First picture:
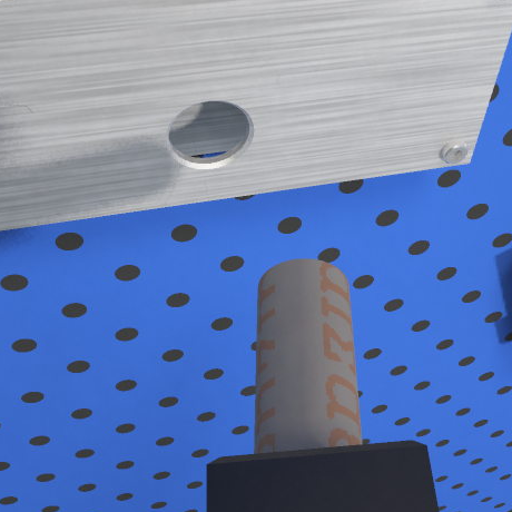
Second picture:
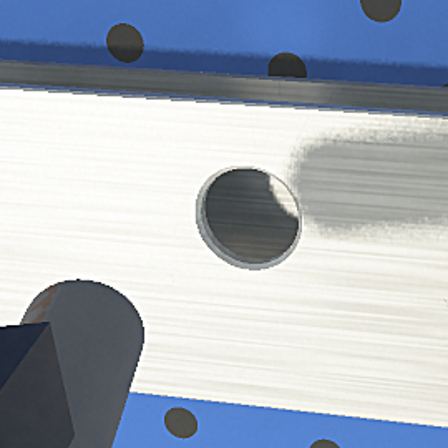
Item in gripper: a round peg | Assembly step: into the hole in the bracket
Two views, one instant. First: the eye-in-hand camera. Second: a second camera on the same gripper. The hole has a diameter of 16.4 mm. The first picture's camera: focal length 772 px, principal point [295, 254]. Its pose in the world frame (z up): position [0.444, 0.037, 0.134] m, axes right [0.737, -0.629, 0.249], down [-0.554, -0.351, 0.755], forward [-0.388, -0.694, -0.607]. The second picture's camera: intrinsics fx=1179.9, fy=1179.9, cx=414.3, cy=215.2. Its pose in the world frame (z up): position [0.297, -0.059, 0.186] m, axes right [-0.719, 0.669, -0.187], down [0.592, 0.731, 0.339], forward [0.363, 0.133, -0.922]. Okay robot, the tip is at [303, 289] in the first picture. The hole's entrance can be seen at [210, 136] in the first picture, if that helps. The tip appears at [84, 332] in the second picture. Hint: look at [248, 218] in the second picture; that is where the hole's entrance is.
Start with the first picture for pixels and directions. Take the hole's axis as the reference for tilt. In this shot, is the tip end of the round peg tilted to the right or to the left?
It's tilted to the right.
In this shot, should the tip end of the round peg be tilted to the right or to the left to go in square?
It should be tilted to the left.
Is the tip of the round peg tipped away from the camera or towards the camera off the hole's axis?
Away
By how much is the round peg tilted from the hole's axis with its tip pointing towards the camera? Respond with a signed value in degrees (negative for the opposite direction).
-7
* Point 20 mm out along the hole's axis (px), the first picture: [230, 208]
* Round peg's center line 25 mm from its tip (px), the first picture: [307, 419]
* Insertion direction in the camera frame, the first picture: [-0.25, -0.76, 0.61]
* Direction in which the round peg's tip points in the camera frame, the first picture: [-0.02, -0.73, 0.69]
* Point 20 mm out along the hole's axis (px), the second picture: [204, 265]
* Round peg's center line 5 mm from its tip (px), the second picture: [76, 352]
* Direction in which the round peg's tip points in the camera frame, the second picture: [-0.05, -0.41, 0.91]
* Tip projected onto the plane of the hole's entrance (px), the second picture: [199, 220]
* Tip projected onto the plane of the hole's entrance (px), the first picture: [250, 127]
